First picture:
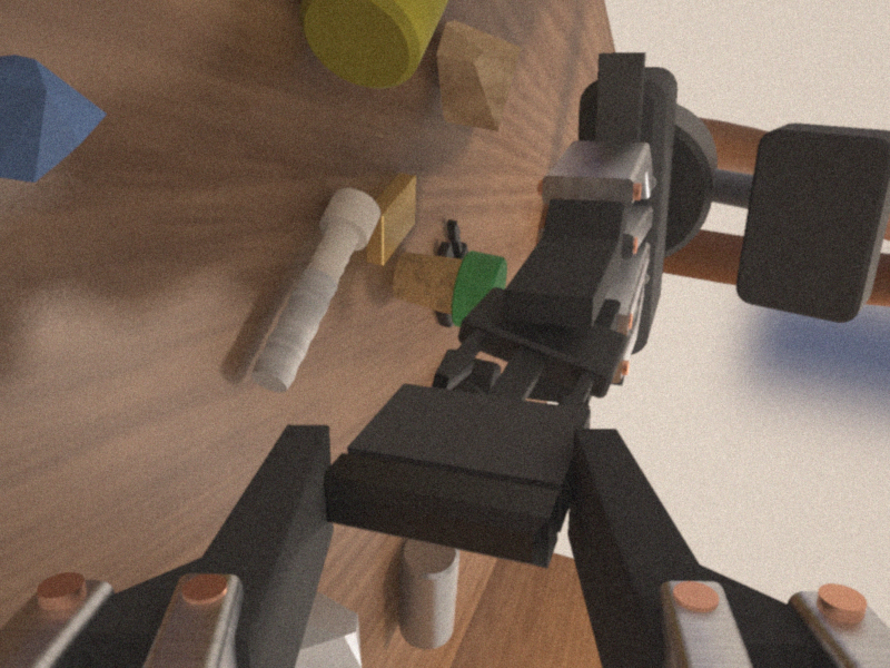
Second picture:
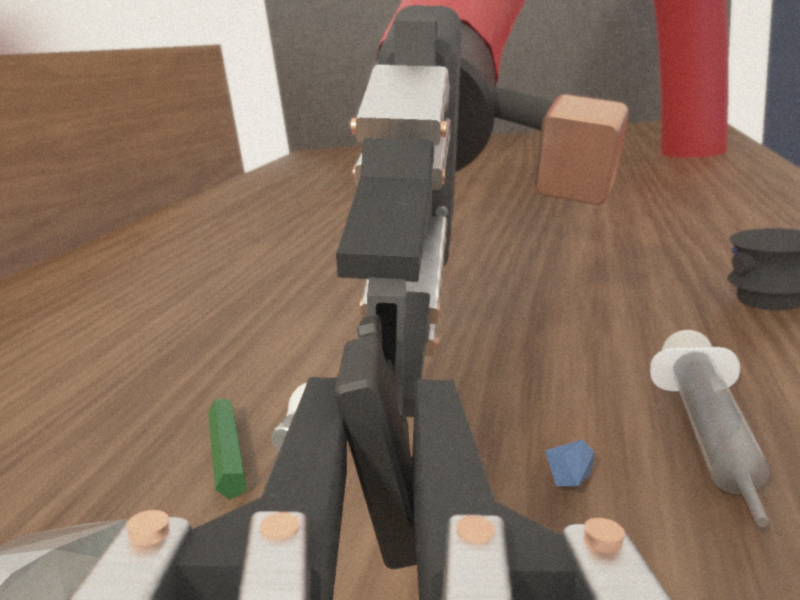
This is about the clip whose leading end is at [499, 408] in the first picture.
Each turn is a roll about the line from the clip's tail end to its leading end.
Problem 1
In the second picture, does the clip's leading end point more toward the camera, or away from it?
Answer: Away

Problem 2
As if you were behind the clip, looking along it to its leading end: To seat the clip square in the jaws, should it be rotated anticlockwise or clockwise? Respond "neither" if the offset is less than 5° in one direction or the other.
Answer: Clockwise
